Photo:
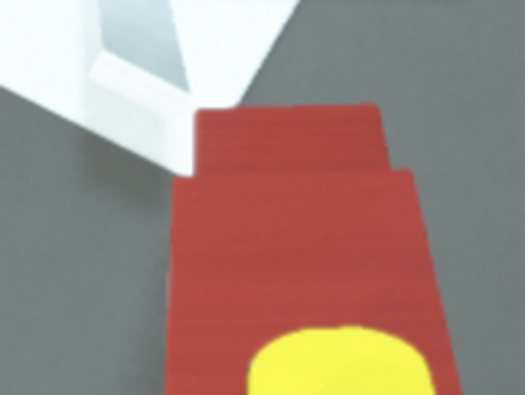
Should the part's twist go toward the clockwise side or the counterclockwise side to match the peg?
clockwise
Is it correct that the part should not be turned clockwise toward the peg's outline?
No
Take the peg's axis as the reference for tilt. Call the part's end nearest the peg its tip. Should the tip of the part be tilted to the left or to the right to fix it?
The tip should be tilted to the left.
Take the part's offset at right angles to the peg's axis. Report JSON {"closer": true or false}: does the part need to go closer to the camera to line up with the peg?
{"closer": true}
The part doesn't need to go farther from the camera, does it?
No, it doesn't.
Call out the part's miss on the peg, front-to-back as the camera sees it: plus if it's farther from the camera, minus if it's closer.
+4.9 mm
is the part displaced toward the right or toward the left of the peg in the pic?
toward the right
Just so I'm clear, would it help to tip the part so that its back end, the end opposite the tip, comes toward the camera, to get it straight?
Yes
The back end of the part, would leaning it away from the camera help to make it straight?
No
